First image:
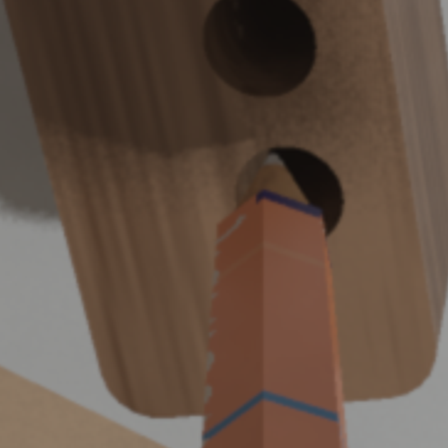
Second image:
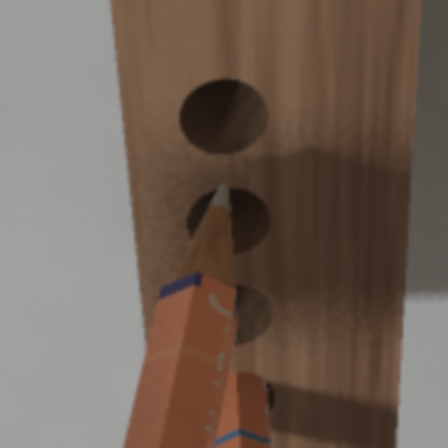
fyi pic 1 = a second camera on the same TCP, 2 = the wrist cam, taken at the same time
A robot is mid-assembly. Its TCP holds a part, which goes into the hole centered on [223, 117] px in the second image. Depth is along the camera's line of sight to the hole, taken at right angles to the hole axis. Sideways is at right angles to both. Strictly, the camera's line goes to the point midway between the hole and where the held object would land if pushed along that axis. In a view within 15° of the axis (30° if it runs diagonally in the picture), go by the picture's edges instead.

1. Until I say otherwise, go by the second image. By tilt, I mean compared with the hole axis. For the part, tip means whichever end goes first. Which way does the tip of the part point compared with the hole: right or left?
Right
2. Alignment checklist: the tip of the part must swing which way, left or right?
left
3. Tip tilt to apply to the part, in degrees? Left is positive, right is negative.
+9°
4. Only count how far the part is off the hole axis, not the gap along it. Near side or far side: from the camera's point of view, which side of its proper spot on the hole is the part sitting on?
Far side
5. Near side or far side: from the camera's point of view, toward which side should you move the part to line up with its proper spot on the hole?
Near side
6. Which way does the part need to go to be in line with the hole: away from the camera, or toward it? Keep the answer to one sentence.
It needs to go toward the camera.
